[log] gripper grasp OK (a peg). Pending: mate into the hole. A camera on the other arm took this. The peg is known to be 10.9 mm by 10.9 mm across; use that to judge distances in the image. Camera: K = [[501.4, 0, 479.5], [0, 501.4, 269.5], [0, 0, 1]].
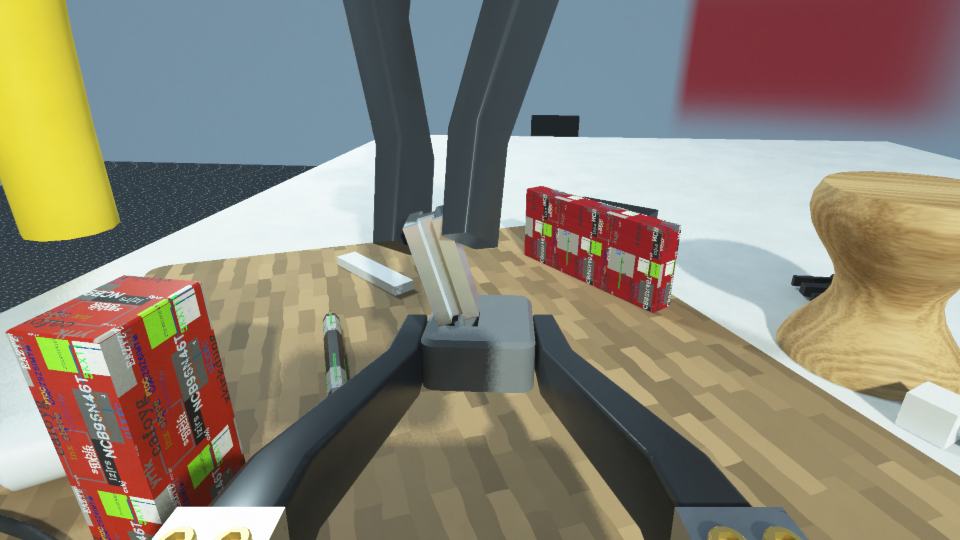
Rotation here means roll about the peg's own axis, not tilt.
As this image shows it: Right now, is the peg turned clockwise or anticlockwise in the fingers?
anticlockwise
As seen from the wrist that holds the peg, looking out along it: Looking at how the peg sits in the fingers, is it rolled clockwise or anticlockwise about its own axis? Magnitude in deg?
anticlockwise, 26 degrees
